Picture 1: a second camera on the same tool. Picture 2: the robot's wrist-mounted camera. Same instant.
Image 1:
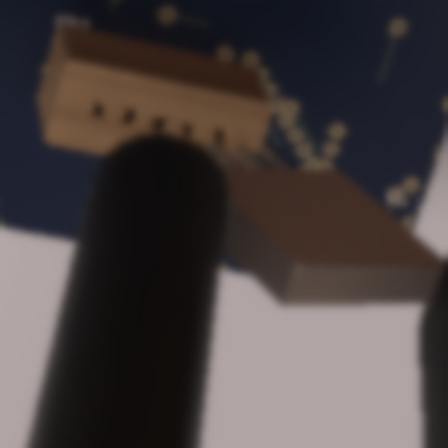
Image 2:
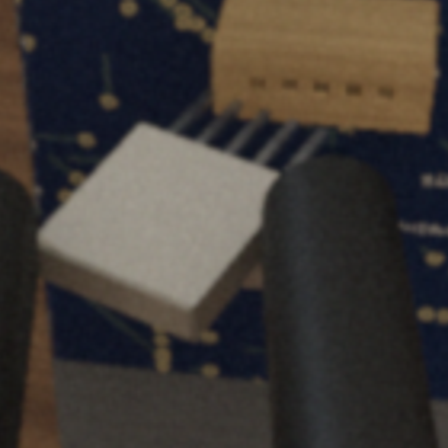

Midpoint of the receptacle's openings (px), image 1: [159, 123]
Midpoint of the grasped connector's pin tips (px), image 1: [212, 145]
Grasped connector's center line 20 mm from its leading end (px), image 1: [348, 267]
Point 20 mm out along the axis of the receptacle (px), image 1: [193, 233]
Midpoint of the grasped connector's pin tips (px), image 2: [266, 113]
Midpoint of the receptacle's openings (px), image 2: [320, 89]
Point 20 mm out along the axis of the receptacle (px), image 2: [289, 261]
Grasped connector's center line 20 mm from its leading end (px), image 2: [130, 269]
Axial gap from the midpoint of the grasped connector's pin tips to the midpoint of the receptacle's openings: 3.2 mm
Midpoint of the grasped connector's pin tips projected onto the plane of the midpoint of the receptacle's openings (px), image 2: [272, 88]
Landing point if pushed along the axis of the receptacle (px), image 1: [206, 129]
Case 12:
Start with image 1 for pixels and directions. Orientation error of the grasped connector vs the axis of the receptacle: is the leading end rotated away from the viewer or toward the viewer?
Toward
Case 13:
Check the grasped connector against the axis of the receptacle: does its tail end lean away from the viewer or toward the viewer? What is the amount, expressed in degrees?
Away, 11.5°
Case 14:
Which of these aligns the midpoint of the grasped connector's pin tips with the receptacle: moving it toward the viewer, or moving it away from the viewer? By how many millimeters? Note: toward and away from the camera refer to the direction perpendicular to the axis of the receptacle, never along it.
Toward, 1.9 mm
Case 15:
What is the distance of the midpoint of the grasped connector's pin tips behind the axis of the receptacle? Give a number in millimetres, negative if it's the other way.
1.9
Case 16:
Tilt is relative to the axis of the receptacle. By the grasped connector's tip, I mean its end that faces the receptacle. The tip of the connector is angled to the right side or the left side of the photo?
It is angled to the left side.
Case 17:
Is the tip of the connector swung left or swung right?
It's swung left.
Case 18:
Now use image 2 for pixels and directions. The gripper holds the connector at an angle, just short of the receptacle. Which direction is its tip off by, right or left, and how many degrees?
Right, 21.2 degrees
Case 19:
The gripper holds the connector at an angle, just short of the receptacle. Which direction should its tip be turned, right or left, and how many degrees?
Left, 21.2 degrees
